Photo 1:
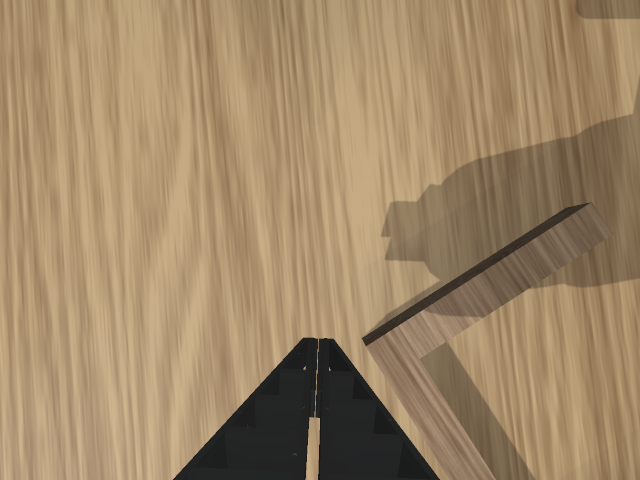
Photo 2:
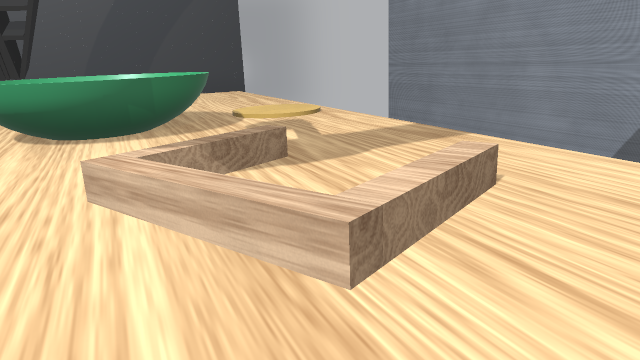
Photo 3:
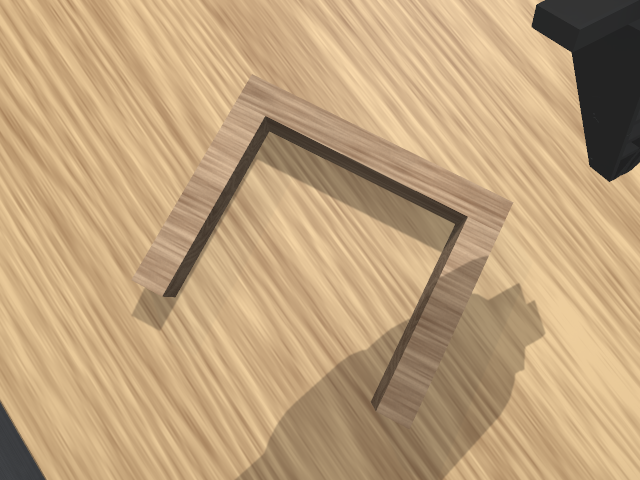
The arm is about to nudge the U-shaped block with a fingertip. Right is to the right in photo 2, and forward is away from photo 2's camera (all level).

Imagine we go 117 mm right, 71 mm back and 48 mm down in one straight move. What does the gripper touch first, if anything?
The U-shaped block
